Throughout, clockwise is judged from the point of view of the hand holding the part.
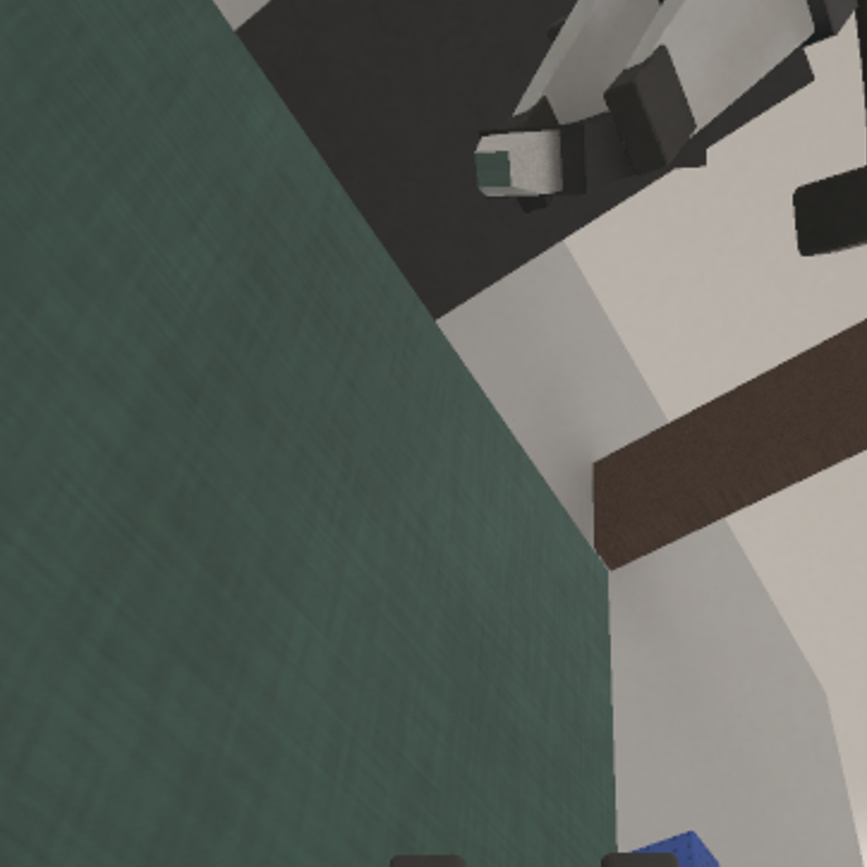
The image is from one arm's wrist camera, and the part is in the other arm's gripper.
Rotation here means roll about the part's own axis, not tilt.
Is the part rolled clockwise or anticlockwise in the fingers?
anticlockwise
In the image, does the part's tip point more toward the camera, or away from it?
toward
